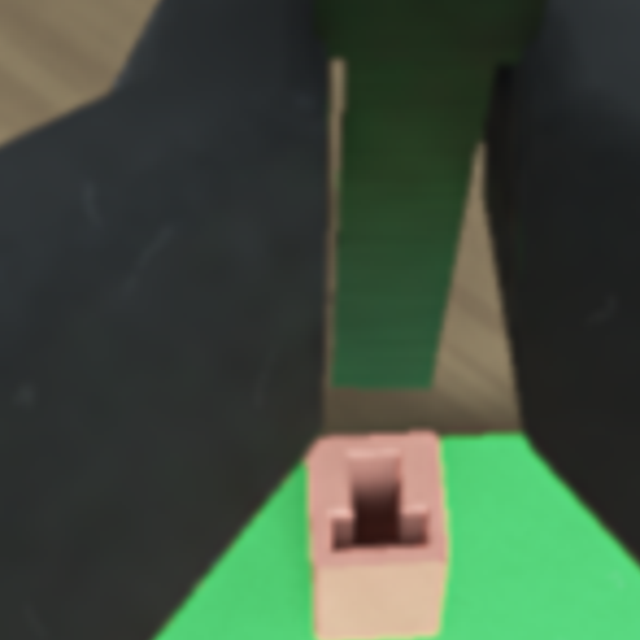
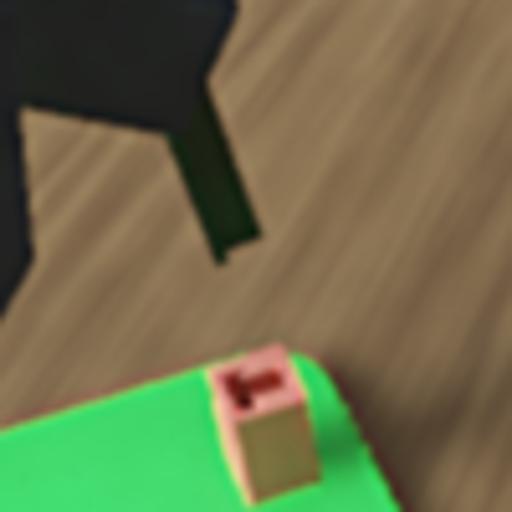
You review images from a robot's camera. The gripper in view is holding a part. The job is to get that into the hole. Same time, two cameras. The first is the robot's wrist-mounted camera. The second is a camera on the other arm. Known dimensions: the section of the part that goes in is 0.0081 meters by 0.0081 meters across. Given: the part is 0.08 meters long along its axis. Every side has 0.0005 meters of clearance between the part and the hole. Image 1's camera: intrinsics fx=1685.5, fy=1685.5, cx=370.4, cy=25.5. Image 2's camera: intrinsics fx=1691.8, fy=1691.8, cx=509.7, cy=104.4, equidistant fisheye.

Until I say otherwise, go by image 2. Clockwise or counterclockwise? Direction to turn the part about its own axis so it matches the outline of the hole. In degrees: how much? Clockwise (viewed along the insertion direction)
4 deg counterclockwise
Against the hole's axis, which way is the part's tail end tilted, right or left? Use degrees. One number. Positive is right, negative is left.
-8
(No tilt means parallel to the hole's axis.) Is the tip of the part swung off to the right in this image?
Yes.
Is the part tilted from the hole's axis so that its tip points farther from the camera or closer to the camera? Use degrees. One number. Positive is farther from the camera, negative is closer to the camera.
+2
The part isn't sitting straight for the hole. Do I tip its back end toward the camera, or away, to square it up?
Away
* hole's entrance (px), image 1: (376, 499)
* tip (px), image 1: (381, 340)
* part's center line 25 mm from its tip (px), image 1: (395, 214)
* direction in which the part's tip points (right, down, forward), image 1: [-0.03, 0.51, 0.86]
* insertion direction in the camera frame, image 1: [-0.02, 0.62, 0.78]
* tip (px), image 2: (235, 239)
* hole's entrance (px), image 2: (256, 383)
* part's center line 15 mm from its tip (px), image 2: (207, 164)
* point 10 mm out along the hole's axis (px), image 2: (247, 338)
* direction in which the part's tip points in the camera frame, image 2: [0.16, 0.75, 0.65]
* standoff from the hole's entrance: 29.4 mm
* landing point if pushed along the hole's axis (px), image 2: (263, 380)
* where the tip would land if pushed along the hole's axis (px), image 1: (375, 486)
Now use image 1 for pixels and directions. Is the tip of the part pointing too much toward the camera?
No
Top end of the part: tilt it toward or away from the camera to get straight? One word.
away
